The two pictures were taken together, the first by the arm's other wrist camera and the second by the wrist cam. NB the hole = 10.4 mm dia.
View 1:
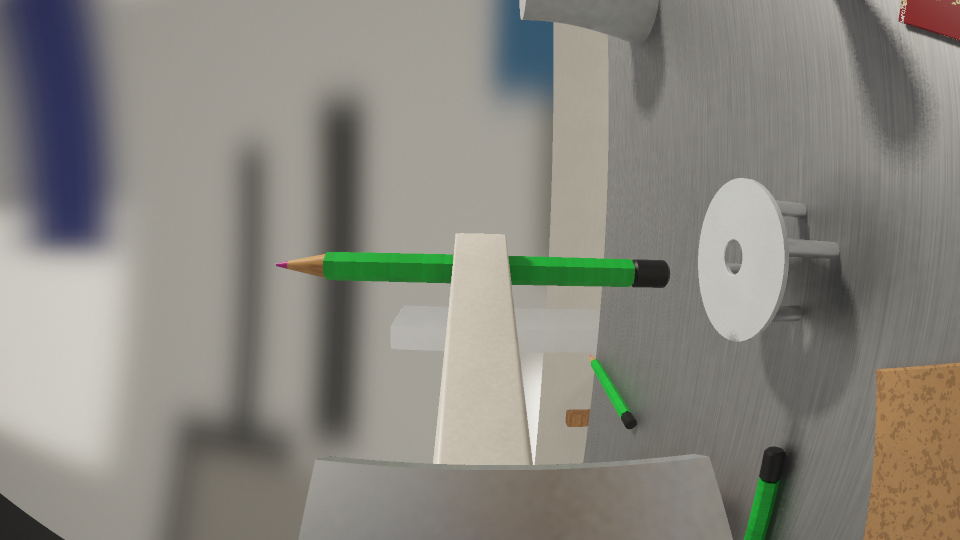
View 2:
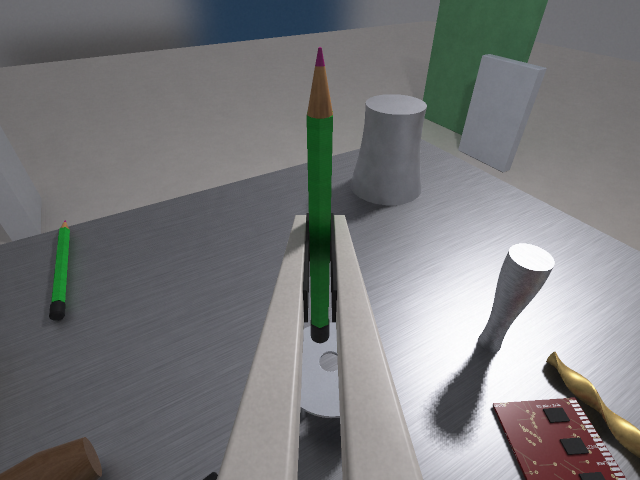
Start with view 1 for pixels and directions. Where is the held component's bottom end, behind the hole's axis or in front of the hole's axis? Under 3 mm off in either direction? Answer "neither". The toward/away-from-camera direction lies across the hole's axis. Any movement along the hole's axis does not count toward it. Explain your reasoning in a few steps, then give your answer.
View 1: leading end at (666, 274), hole at (732, 257)
View 2: leading end at (320, 336), hole at (330, 361)
Let g be the gap along the axis, d the offset away from view 1's camera, and s the offset downward in view 1
s ≈ 5.5 mm
In view 1 it looks 19.2 mm out along the axis: 0.84 g + 0.54 d - 0.01 s = 19.2
In view 2 it looks -4.7 mm across the axis (right is positive): -0.65 d - 0.76 s = -4.7
Solving: g = 22.4 mm, d = 0.8 mm
Final answer: neither
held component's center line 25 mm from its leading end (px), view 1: (582, 272)
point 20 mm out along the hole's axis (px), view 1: (675, 255)
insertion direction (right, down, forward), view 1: [1.00, 0.02, 0.02]
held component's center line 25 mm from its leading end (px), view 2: (320, 296)
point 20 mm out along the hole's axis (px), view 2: (331, 335)
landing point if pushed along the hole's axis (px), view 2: (320, 366)
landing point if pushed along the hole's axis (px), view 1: (730, 275)
